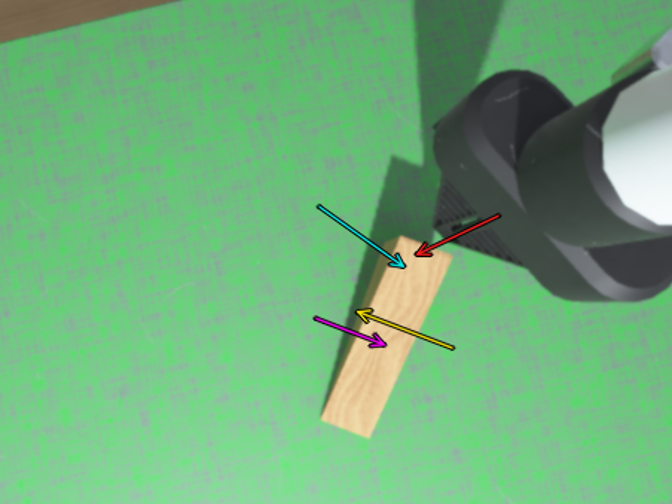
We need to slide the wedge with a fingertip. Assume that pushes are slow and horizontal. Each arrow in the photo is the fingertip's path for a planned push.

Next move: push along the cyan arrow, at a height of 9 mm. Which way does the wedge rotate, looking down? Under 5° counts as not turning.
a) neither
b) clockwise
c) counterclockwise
b
